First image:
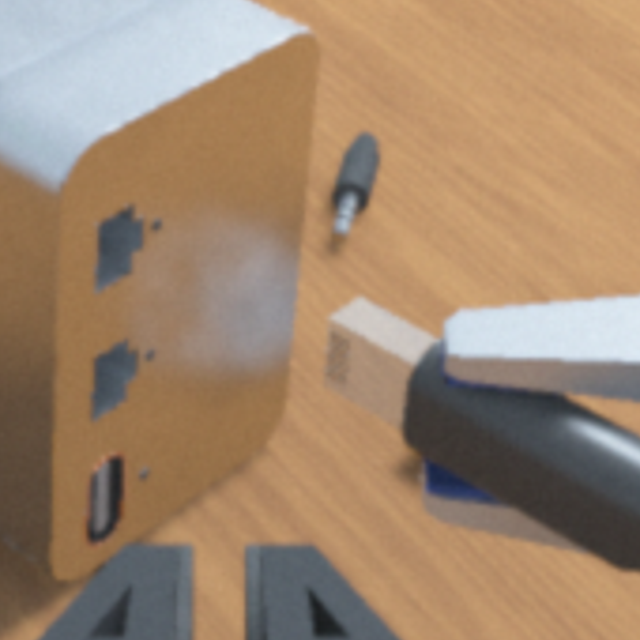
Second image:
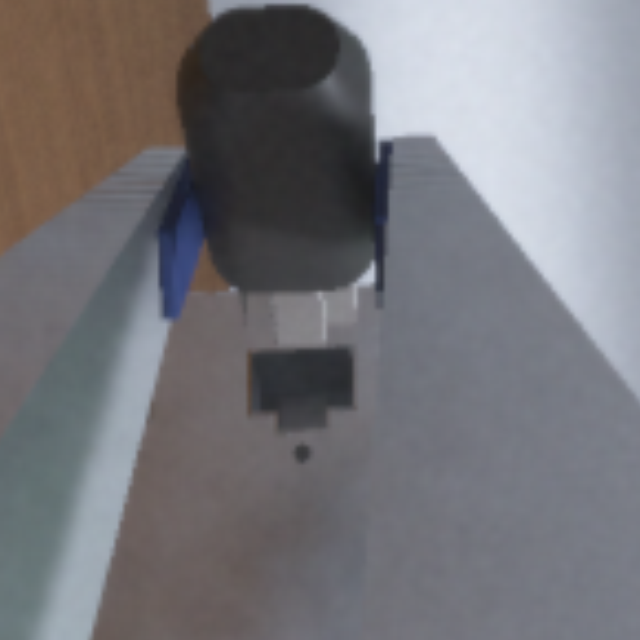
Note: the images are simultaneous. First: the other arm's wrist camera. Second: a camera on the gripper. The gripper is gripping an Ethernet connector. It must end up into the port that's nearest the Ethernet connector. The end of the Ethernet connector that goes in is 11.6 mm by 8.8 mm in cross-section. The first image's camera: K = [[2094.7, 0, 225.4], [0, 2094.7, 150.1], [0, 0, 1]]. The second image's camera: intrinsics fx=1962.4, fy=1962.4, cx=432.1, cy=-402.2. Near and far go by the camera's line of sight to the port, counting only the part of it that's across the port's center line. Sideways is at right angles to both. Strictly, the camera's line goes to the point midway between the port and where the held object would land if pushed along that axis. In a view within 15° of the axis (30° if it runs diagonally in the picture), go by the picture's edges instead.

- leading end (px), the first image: (340, 340)
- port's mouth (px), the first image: (114, 248)
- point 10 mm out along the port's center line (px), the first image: (164, 278)
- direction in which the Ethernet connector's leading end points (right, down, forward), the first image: [-0.75, -0.39, 0.54]
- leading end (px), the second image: (302, 295)
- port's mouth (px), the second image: (301, 379)
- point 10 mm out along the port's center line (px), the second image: (296, 349)
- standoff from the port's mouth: 38 mm
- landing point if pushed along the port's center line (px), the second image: (322, 418)
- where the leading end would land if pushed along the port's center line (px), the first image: (137, 222)
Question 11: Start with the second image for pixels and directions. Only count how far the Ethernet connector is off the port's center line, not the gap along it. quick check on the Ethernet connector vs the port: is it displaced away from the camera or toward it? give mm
toward the camera, 5 mm
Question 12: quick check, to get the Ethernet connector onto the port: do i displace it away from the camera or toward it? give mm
away from the camera, 5 mm
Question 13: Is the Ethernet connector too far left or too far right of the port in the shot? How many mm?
Right, 2 mm
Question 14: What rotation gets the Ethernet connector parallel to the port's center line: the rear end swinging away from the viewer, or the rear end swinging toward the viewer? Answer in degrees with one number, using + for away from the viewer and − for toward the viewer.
0
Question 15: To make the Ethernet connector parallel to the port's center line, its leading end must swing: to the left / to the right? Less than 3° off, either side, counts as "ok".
ok
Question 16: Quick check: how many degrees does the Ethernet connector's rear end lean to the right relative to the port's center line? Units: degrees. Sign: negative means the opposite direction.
1
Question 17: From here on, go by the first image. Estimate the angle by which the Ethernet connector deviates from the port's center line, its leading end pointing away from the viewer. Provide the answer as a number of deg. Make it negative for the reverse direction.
0
